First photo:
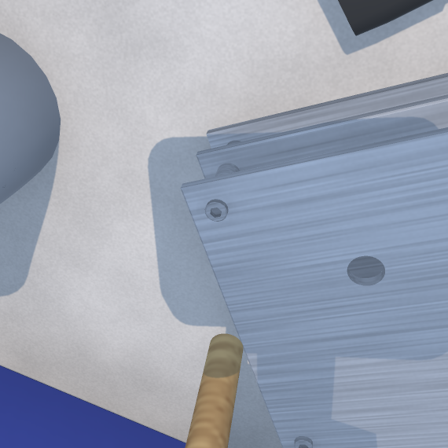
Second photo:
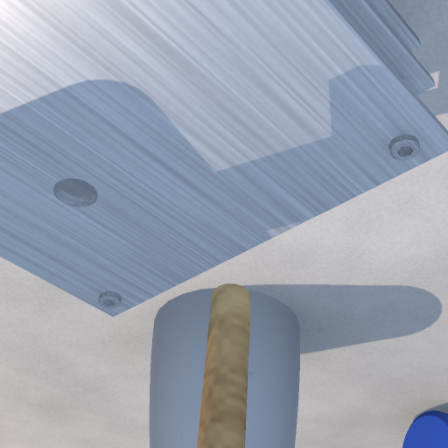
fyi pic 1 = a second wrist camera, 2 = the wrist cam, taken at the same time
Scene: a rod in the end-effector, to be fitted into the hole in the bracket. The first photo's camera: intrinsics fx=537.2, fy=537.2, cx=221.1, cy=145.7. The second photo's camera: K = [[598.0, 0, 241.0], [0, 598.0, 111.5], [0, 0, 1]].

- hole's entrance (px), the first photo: (366, 271)
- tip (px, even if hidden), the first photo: (226, 345)
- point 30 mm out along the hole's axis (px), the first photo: (382, 410)
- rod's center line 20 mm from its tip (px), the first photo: (208, 436)
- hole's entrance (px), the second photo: (75, 193)
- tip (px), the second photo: (231, 293)
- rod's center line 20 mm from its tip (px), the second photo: (222, 419)
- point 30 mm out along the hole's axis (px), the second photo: (18, 386)
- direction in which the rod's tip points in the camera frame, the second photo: [0.05, -0.66, 0.75]
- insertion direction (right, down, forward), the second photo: [0.02, -0.66, 0.75]
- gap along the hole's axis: 6.7 mm
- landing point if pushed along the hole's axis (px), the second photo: (232, 259)
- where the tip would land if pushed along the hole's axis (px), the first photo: (231, 320)
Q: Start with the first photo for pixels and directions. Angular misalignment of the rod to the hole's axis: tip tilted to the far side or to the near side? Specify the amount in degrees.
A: far side, 1 deg
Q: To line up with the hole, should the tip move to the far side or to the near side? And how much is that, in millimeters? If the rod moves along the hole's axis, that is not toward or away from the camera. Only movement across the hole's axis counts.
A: near side, 15.7 mm
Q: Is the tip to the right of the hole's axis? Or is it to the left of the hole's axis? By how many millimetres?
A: left, 25.1 mm
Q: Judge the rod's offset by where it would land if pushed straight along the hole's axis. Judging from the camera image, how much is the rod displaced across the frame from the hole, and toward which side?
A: 25.1 mm toward the left
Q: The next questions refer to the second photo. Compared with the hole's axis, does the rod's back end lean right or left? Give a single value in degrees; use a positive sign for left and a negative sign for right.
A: 2
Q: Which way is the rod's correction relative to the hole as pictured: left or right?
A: Left
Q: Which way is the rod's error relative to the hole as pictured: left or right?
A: Right
